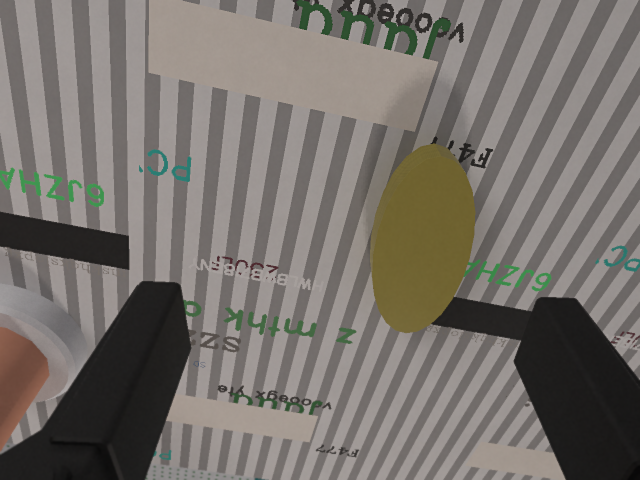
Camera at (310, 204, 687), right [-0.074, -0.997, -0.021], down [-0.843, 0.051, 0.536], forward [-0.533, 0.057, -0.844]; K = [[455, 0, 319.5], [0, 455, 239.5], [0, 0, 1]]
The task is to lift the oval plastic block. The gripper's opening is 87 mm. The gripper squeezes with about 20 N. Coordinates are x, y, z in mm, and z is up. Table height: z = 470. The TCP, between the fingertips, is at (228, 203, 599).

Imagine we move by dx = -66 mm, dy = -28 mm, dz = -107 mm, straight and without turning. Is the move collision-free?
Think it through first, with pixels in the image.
Path of the gripper's tip: (355, 324) to (402, 275)
Height above the table: 129 mm to 21 mm
Nothing is in the way.
Answer: Yes
